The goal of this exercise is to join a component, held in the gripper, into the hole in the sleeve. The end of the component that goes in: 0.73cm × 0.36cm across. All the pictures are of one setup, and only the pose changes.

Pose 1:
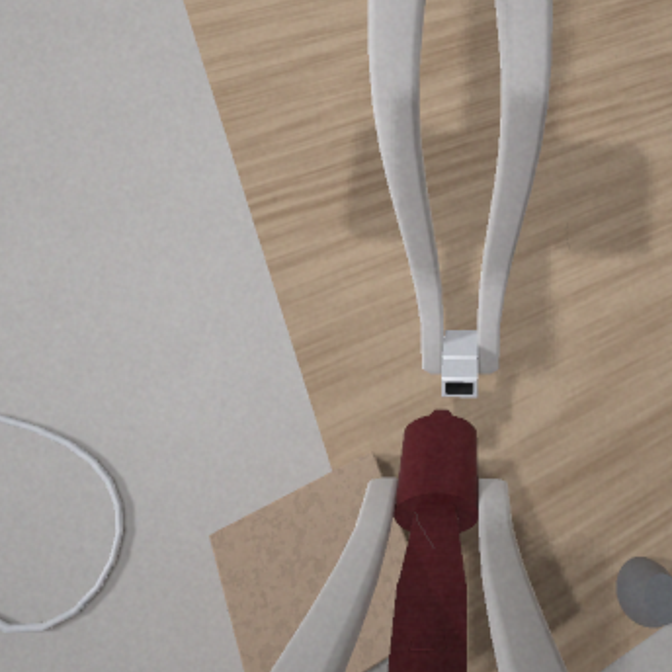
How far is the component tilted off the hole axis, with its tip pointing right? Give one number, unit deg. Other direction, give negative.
-1

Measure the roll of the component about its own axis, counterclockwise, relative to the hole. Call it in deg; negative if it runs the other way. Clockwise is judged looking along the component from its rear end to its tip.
0

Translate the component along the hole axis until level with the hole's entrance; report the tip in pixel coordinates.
(443, 385)

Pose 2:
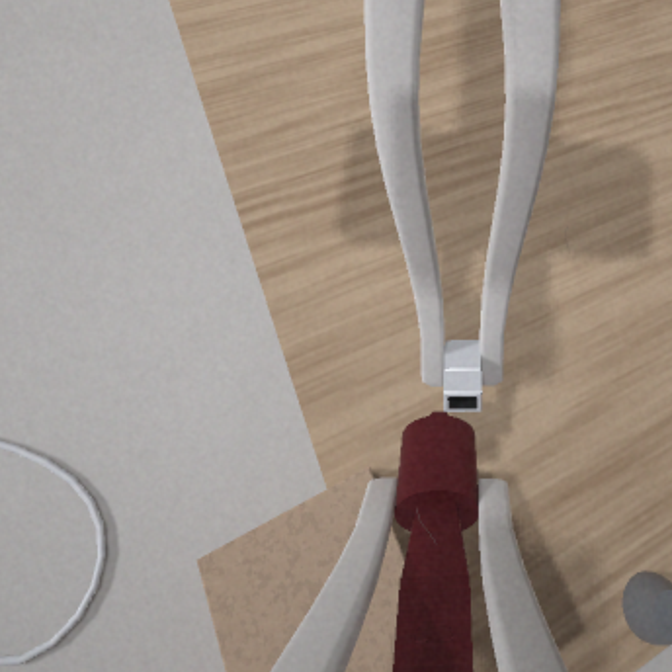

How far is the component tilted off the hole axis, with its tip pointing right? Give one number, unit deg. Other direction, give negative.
-1

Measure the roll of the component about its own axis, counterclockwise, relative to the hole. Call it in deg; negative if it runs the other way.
0

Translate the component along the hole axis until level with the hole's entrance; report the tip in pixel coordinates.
(439, 410)

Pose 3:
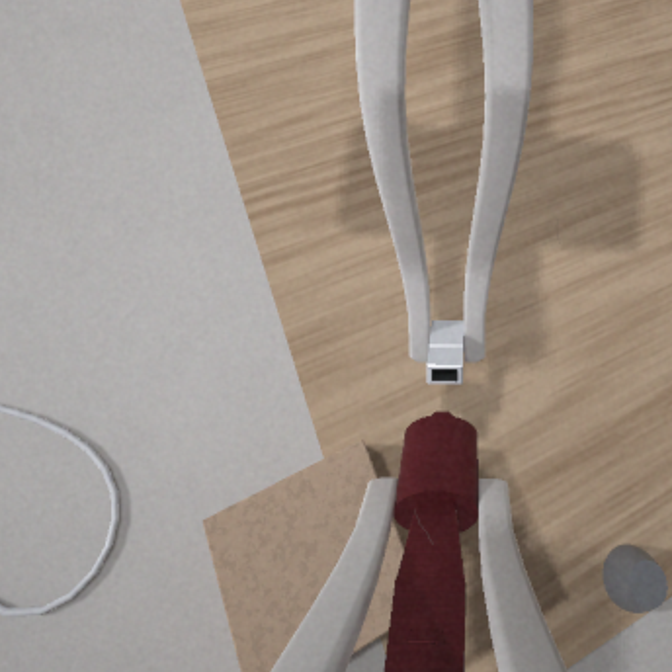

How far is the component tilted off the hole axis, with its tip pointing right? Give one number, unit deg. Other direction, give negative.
0

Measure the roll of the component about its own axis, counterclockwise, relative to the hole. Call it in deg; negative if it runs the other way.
0

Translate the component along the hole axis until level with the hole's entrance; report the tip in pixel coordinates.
(444, 375)

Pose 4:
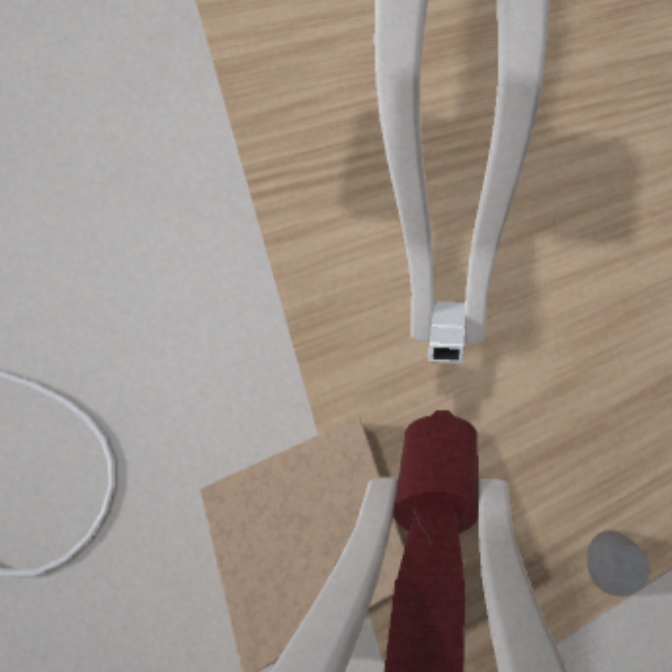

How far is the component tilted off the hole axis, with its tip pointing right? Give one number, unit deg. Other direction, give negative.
0

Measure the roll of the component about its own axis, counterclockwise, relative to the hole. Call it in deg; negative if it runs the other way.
3

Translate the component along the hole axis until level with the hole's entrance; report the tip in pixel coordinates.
(445, 361)

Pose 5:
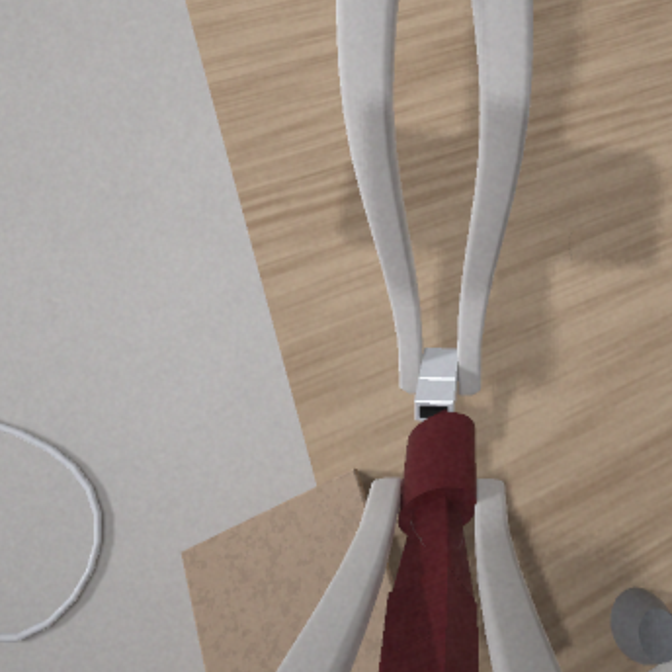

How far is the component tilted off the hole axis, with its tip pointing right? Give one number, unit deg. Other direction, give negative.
-3

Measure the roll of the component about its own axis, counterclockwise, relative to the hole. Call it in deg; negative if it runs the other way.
30

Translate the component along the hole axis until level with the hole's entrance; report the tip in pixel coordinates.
(442, 413)

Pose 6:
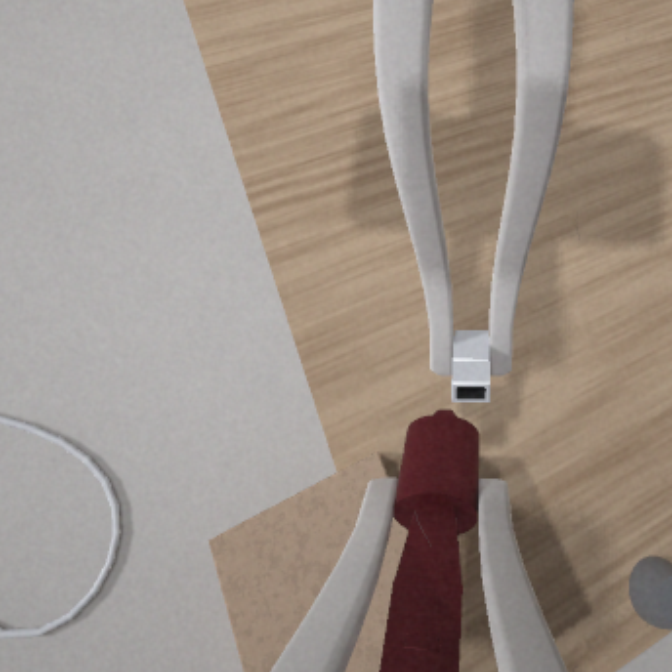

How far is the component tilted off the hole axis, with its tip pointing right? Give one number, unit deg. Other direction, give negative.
2

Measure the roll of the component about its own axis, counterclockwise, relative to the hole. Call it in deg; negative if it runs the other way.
-4

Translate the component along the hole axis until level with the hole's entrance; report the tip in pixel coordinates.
(445, 405)

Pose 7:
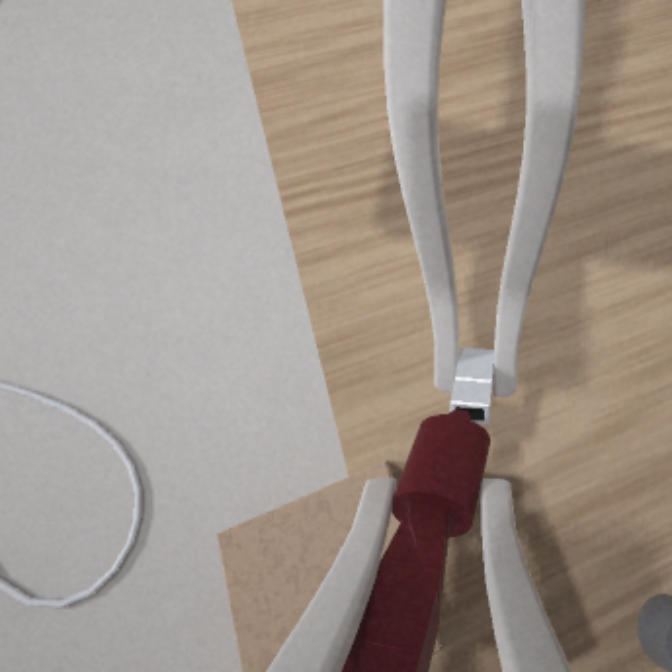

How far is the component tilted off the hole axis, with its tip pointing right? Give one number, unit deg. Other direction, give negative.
6

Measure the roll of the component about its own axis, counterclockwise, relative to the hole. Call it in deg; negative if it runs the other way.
1

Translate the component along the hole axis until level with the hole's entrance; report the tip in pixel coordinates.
(461, 411)

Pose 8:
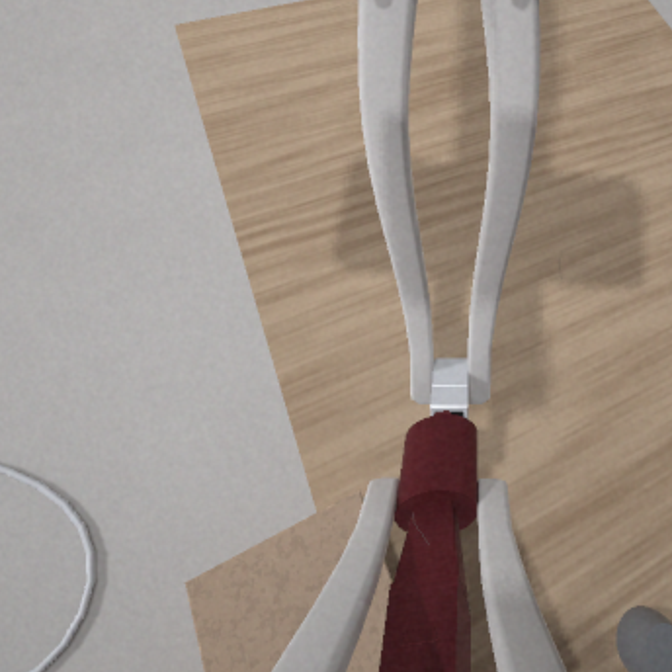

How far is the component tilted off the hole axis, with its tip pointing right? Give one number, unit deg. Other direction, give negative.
0

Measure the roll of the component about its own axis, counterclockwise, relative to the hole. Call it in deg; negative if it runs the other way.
13

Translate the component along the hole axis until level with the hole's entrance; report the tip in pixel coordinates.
(443, 404)
